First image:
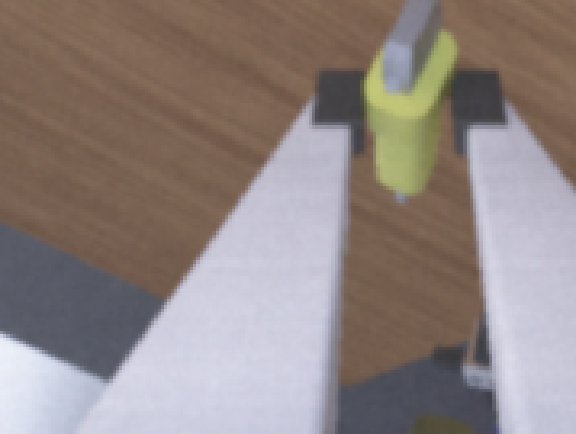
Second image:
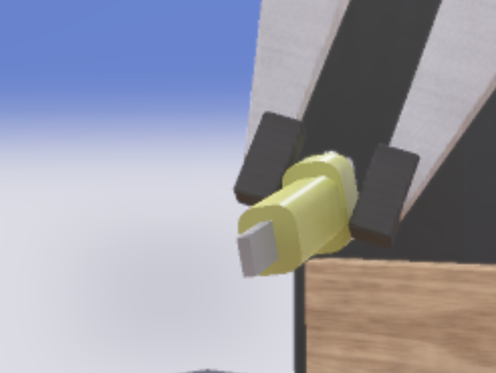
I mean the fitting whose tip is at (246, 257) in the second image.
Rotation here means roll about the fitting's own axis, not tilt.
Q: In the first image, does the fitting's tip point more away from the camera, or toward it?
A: away

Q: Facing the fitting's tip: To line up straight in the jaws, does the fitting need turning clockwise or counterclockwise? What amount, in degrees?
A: clockwise, 24°

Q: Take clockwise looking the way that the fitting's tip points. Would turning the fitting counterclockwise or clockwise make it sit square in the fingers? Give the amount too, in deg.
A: counterclockwise, 24°

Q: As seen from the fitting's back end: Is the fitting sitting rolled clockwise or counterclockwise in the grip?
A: clockwise
